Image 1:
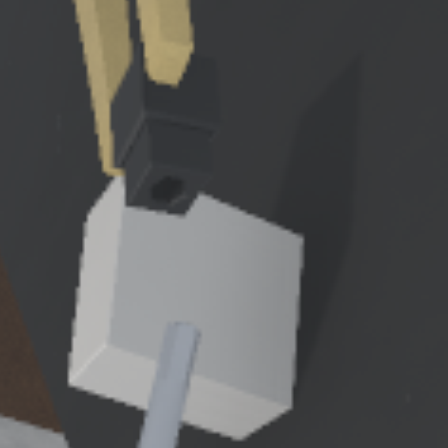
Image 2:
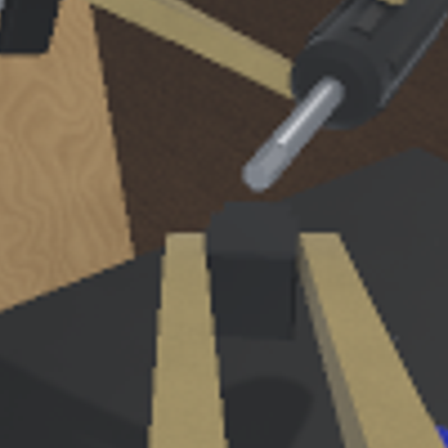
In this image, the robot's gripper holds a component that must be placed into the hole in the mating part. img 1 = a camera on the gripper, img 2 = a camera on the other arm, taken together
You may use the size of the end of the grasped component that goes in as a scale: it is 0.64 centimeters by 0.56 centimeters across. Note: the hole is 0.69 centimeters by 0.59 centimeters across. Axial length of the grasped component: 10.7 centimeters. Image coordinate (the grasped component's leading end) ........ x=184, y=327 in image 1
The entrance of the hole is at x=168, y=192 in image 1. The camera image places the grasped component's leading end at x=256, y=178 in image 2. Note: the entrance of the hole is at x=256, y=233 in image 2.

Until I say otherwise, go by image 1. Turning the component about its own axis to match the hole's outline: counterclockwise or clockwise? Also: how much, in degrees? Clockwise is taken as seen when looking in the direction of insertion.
Hard to tell from this view: probably between 33° clockwise and 4° clockwise. I'd look again from closer, or from another side.
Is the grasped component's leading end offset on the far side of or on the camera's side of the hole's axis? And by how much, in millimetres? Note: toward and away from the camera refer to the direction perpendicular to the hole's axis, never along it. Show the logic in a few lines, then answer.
Image 1: tip at x=184, y=327, hole at x=168, y=192
Image 2: tip at x=256, y=178, hole at x=256, y=233
Let g be the gap along the axis, d the offset away from image 1's camera, and s the offset to the right in image 1
s ≈ 1.3 mm
In image 1 it looks 21.3 mm out along the axis: 0.78 g + 0.62 d = 21.3
In image 2 it looks -1.3 mm across the axis (right is positive): 0.91 d - 0.42 s = -1.3
Solving: g = 28.0 mm, d = -0.8 mm
=> camera's side, 0.8 mm
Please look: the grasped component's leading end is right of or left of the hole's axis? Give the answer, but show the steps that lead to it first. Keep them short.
Tip at x=184, y=327, hole at x=168, y=192
Gap along the axis ≈ 27.9 mm
Pushed straight in, it lands at x=175, y=187
Its miss has a component of 7.2 px right
Scale that way ≈ 5.62 px/mm
Offset = 7.2 / 5.62 = 1.3 mm
=> right
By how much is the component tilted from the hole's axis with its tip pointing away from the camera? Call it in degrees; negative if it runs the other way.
-14
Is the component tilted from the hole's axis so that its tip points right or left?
right
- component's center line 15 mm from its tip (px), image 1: x=164, y=412
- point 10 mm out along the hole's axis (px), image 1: x=171, y=240
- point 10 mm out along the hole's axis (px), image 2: x=258, y=210
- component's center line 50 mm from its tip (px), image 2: x=340, y=79
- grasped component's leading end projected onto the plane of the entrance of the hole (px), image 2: x=248, y=237
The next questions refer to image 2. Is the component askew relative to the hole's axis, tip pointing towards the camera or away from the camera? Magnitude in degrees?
away, 10°
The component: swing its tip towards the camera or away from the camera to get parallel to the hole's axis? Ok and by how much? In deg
towards, 10°
